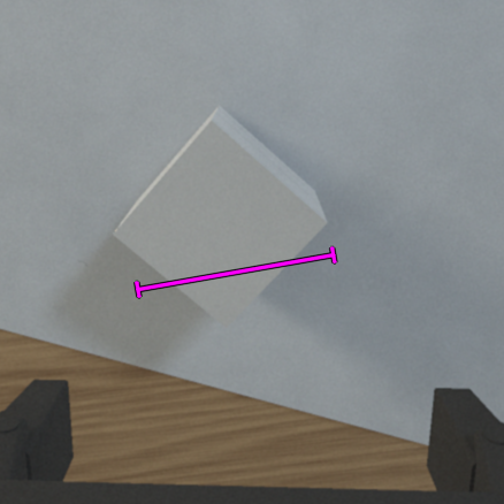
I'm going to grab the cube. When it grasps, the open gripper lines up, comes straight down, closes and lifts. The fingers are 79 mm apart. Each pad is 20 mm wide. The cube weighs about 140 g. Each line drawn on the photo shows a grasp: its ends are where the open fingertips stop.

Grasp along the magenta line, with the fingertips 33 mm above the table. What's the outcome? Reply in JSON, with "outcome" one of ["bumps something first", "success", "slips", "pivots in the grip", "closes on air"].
{"outcome": "slips"}
